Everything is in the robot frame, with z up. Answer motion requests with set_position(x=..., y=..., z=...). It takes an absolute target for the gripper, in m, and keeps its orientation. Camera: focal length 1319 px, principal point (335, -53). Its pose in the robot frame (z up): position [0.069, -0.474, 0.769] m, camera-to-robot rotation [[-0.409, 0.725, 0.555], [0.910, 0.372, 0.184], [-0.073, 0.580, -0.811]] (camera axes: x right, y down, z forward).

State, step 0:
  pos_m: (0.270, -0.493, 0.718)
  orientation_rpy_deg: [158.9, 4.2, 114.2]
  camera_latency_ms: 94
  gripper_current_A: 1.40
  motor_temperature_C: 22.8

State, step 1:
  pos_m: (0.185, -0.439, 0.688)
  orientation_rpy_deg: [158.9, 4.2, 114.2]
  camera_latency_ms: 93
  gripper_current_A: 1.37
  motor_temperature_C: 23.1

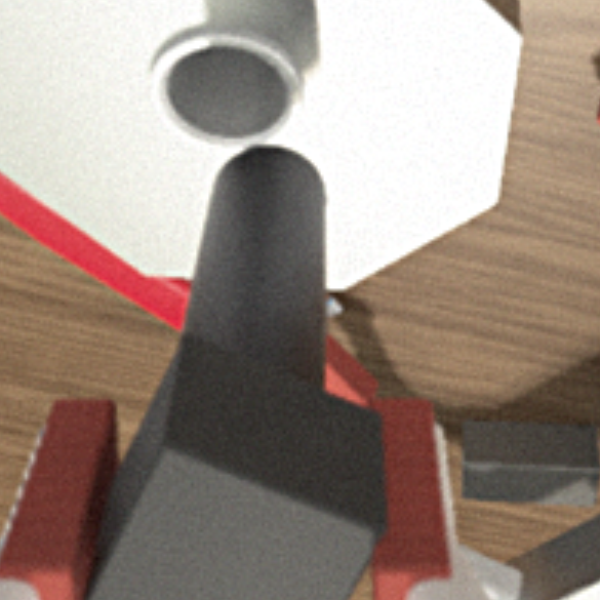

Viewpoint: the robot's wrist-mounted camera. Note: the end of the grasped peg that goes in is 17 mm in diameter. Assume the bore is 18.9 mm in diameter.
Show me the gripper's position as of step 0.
(0.270, -0.493, 0.718)

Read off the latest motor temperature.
23.1 C

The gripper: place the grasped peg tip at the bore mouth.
set_position(x=0.185, y=-0.448, z=0.672)
